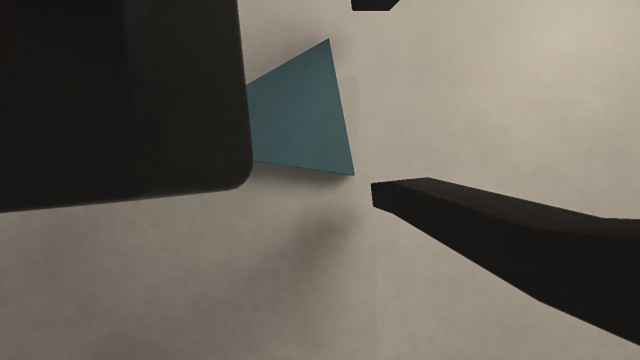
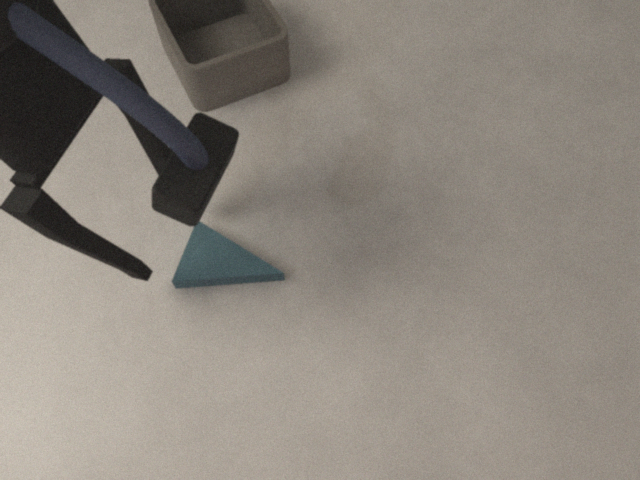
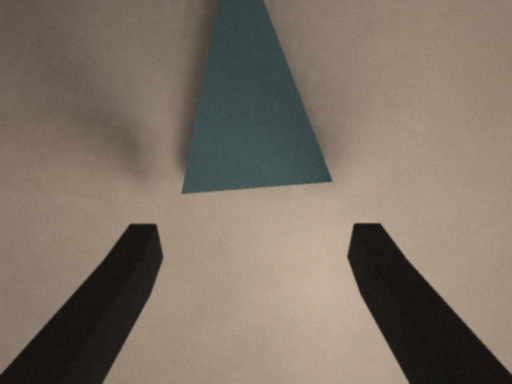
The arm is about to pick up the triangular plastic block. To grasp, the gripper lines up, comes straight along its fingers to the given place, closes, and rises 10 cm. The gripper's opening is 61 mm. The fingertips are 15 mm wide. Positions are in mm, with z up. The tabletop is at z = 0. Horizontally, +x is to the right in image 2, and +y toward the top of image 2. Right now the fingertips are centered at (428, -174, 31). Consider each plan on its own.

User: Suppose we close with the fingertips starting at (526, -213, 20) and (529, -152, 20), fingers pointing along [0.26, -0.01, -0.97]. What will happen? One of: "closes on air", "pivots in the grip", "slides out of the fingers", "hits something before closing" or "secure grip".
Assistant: closes on air

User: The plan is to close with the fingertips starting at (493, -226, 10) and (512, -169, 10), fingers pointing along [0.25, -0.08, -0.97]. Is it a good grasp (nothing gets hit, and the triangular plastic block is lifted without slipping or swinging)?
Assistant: Yes.

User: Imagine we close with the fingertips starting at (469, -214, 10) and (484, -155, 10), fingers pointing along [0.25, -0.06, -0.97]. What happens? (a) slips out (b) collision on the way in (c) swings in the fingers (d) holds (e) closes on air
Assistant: d

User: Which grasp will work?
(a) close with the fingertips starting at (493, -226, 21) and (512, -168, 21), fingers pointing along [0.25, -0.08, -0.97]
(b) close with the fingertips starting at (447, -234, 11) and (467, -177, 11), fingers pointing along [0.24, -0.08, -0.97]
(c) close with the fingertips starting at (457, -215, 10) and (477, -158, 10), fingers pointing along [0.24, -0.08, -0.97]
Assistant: (c)

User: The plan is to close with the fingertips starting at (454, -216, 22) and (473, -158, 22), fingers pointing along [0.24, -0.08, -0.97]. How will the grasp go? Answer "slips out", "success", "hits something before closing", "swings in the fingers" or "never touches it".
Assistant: never touches it

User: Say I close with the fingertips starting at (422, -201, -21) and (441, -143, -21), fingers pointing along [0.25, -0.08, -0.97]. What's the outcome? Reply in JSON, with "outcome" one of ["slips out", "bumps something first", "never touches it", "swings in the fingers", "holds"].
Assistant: {"outcome": "bumps something first"}
